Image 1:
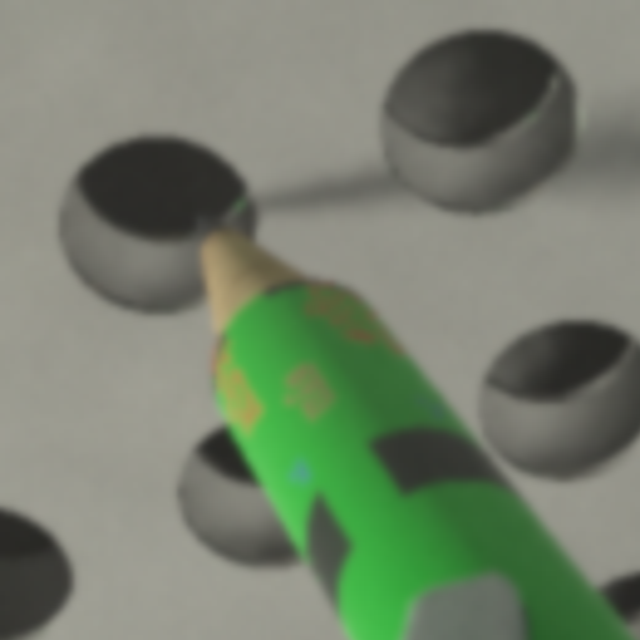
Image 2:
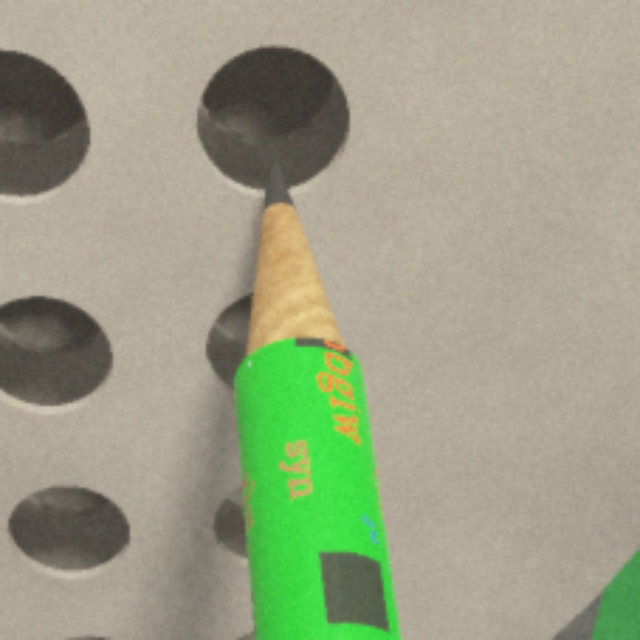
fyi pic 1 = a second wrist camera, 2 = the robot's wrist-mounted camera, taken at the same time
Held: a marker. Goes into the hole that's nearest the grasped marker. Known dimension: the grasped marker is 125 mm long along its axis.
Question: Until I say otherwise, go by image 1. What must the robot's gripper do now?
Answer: Swing the marker's tail end 14 degrees left and 7 degrees farther from the camera, pivoting on its leading end. Shift the marker 5.0 mm left and 2.2 mm farther from the camera. Then guide it straight in.

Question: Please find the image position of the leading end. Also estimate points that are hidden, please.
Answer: (204, 220)

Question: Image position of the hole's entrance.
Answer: (158, 226)

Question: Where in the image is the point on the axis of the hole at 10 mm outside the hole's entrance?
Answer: (154, 267)

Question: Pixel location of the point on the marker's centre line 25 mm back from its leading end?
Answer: (258, 301)

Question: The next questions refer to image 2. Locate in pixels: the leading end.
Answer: (274, 168)

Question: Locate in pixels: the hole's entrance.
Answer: (273, 125)

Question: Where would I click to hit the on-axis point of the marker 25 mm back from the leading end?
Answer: (288, 292)

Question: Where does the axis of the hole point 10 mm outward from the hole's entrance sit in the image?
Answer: (278, 155)

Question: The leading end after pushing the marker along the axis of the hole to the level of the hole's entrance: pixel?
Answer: (273, 161)

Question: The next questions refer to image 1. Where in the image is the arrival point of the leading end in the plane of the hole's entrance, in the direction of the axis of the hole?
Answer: (204, 212)
